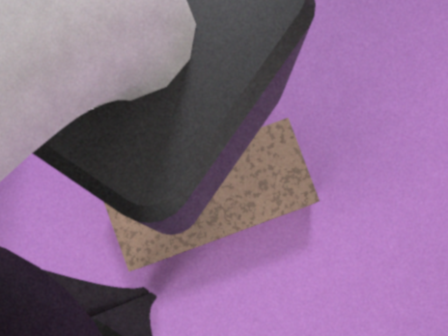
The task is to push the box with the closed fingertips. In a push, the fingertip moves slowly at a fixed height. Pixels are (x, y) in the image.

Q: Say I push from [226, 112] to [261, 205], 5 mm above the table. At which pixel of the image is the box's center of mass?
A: [210, 196]

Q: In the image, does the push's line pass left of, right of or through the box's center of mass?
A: Right of it

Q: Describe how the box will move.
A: It slides, and turns clockwise by about 40° (seen from above).
